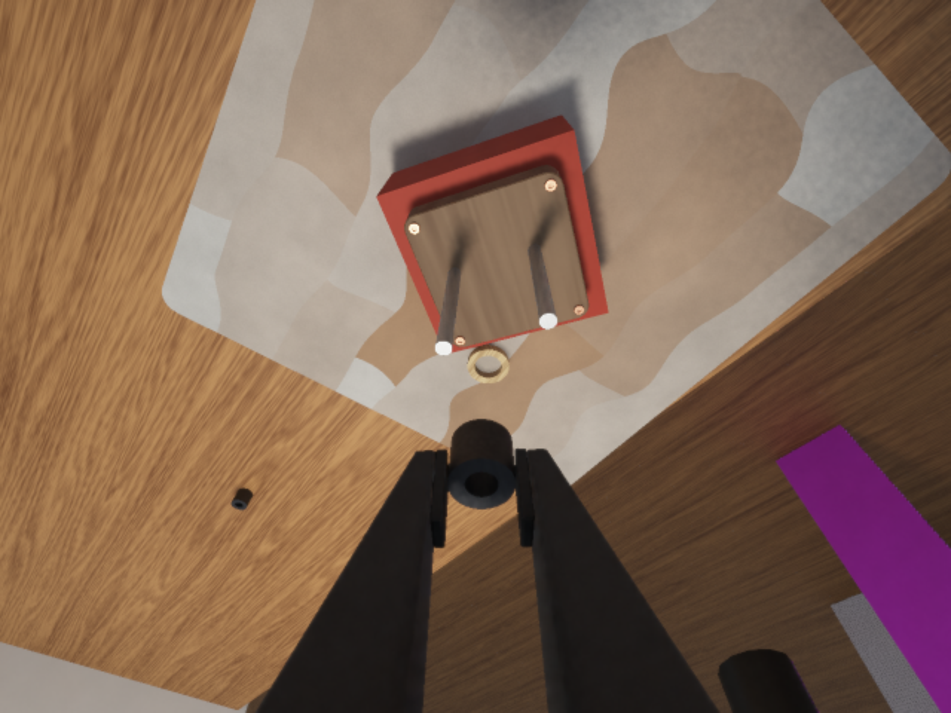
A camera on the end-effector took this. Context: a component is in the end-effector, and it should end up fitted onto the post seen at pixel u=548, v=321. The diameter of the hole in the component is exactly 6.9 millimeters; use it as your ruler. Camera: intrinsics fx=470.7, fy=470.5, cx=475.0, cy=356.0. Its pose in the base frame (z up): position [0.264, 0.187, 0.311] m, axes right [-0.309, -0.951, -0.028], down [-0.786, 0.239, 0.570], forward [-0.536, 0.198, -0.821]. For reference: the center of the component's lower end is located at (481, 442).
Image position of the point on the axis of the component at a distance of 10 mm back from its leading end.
(481, 474)
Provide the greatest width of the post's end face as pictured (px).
18
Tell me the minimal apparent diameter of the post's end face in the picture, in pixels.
15
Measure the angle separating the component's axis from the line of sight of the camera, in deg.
39
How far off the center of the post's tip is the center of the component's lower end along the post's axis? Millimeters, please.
70 mm
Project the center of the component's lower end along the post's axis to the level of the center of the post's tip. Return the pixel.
(485, 296)
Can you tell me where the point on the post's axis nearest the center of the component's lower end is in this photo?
(578, 473)
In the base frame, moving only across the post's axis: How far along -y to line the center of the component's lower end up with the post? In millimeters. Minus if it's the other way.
+19
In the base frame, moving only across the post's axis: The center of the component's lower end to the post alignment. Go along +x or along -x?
-x
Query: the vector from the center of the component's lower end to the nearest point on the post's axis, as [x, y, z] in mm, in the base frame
[-16.1, -18.6, 0.0]
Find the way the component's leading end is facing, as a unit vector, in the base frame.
[-0.09, 0.04, -0.99]
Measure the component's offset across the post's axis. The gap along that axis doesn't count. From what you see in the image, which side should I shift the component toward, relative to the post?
The right
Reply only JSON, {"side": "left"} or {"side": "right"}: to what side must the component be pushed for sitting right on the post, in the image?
{"side": "right"}
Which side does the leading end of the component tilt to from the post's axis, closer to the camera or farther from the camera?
Farther
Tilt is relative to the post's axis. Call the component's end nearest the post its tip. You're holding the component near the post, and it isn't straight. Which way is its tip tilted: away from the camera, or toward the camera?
away
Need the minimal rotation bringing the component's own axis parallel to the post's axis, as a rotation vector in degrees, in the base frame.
[-2, -5, 0]
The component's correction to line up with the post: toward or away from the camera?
Away
